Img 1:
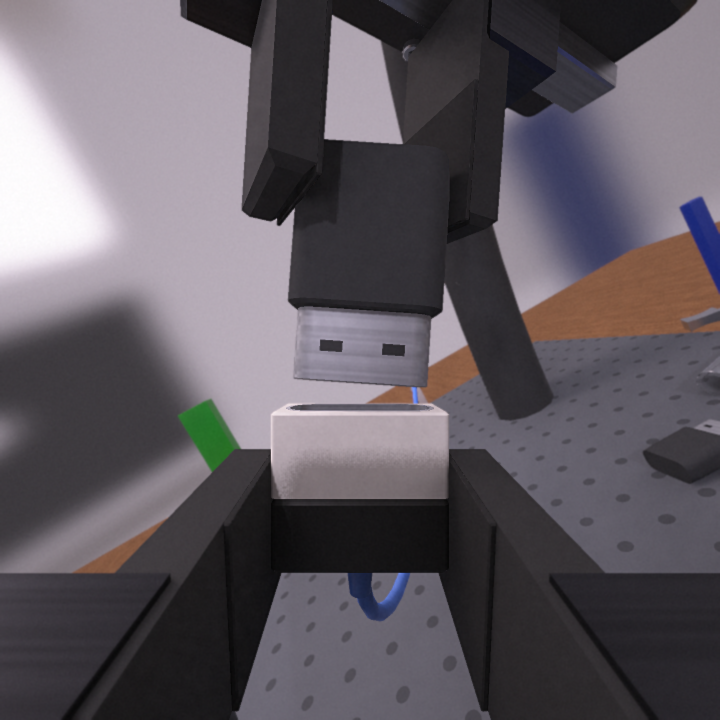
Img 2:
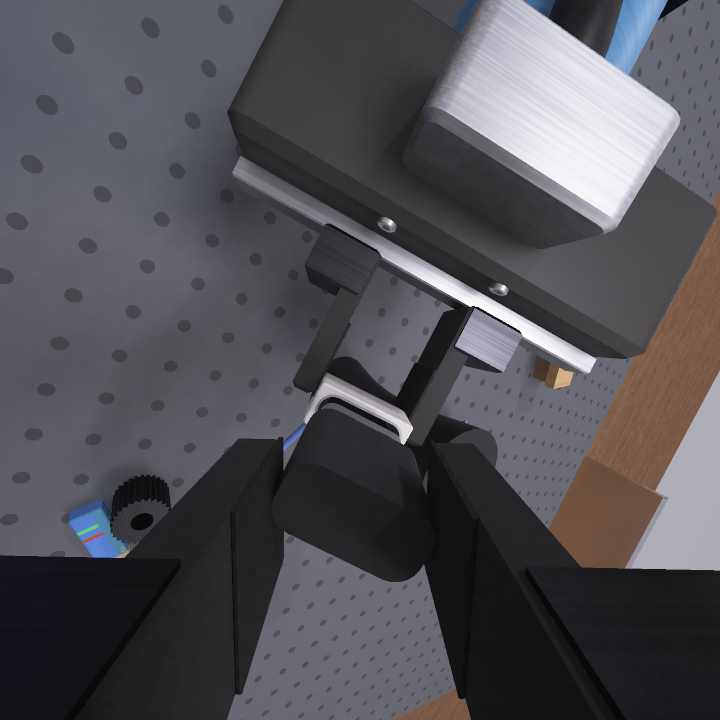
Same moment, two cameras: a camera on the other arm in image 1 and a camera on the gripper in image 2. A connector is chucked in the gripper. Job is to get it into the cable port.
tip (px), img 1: (359, 383)
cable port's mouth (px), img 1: (359, 407)
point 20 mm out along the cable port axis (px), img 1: (359, 285)
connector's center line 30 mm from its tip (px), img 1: (372, 202)
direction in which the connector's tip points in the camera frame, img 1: [-0.07, 1.00, -0.03]
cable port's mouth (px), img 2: (358, 425)
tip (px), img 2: (359, 430)
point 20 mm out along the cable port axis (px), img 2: (363, 460)
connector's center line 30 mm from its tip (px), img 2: (355, 499)
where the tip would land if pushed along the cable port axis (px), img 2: (358, 425)
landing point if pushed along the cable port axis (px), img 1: (359, 407)
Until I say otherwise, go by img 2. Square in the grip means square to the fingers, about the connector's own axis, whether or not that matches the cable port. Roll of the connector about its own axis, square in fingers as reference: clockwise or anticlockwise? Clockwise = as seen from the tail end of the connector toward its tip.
clockwise
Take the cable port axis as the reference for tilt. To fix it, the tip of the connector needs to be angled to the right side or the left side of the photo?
It needs to be angled to the left side.
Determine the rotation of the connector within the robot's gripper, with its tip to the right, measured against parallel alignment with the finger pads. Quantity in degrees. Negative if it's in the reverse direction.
1.3
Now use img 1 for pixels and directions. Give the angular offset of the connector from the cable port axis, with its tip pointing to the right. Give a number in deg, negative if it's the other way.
-3.8
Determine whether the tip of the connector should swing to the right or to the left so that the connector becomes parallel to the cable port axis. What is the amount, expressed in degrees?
right, 3.8 degrees
